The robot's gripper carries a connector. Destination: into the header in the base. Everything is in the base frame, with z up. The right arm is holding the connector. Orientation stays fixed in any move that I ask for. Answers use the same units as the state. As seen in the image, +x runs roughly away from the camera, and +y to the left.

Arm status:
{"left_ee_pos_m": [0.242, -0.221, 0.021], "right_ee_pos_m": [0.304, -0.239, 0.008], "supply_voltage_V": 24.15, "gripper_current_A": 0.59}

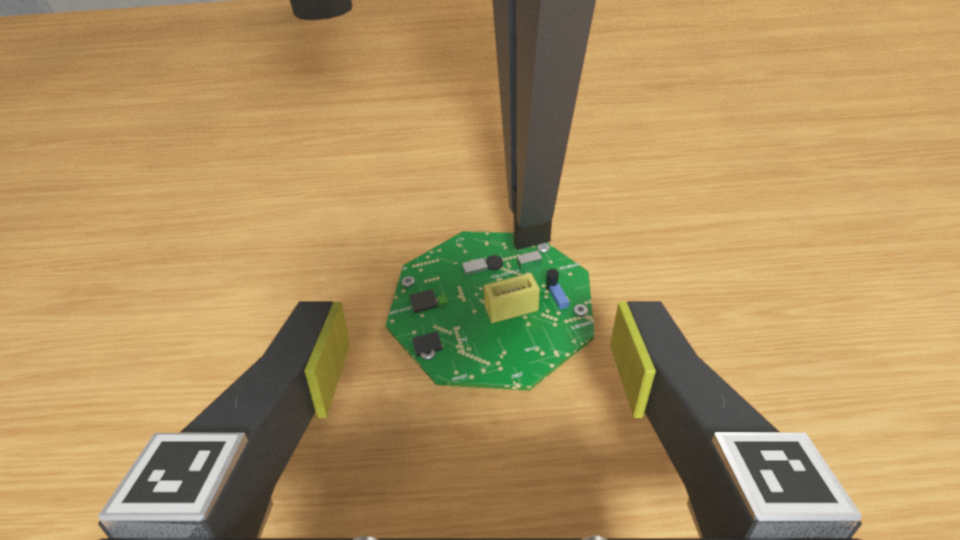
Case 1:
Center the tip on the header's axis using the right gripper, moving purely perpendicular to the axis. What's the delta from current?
[-0.024, 0.010, 0.000]
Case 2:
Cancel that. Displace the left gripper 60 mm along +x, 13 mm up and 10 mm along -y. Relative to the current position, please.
[0.060, -0.010, 0.013]
